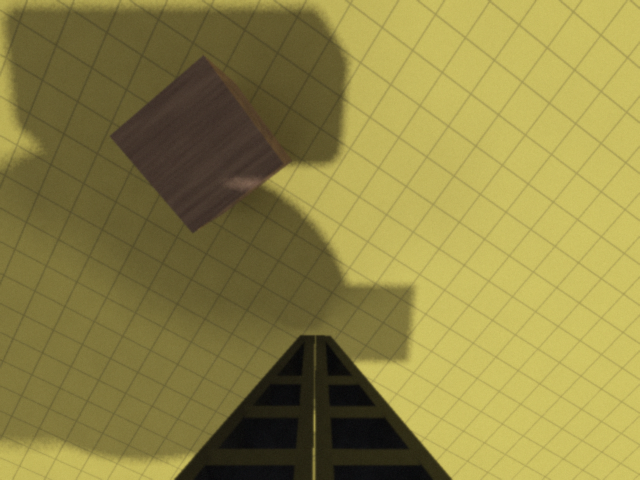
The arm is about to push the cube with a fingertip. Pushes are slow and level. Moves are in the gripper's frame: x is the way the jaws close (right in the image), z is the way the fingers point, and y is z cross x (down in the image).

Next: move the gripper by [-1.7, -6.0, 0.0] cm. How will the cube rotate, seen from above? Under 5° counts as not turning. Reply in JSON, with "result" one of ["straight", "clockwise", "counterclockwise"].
{"result": "counterclockwise"}

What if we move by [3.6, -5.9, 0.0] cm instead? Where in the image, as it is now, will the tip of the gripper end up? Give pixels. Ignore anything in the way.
[472, 136]

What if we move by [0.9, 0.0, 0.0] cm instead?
[348, 360]

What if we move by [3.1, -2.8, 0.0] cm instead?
[437, 266]

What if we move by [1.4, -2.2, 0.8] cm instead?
[366, 276]

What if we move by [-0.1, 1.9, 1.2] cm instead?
[310, 387]

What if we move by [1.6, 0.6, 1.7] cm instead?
[362, 344]
